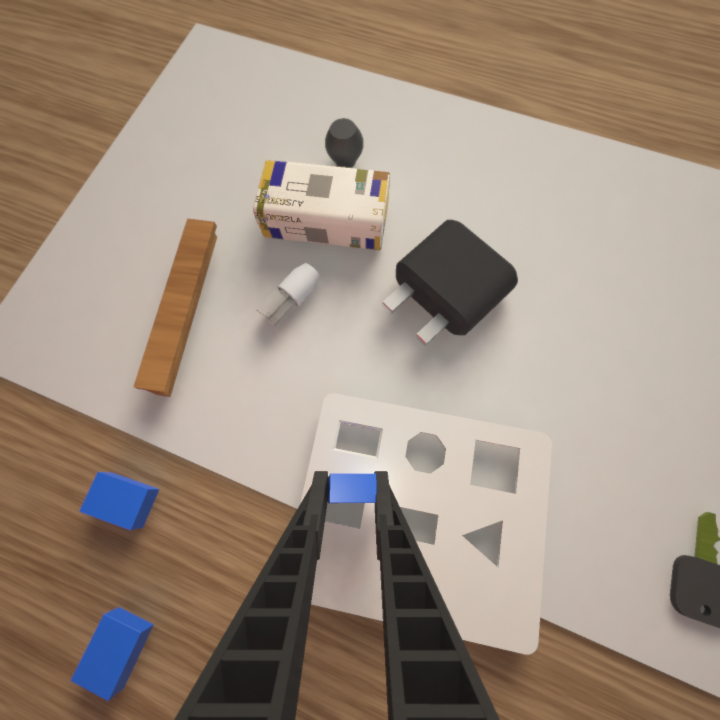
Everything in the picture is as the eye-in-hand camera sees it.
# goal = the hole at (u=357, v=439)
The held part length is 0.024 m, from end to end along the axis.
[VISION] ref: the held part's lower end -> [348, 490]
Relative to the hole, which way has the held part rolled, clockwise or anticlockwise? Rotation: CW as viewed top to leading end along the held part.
Anticlockwise
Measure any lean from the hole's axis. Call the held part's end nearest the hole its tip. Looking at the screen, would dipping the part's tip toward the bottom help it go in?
No
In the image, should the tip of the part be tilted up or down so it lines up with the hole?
up
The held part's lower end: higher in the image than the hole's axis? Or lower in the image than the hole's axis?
Lower
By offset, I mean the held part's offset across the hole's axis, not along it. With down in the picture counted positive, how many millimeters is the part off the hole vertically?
21.0 mm
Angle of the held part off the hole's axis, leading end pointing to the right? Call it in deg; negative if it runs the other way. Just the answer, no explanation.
-7
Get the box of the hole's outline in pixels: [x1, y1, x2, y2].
[334, 422, 380, 456]
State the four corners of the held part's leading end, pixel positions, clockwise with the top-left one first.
[328, 477], [368, 477], [368, 503], [327, 503]
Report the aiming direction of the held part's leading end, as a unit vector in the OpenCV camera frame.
[-0.10, 0.32, 0.94]
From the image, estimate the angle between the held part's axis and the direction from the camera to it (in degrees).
4°
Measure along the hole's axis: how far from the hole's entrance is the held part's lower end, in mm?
Can't tell exactly from nearly end-on: about 0 to 6 mm. A look from the side would help.
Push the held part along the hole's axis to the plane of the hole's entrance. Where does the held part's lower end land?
[348, 490]
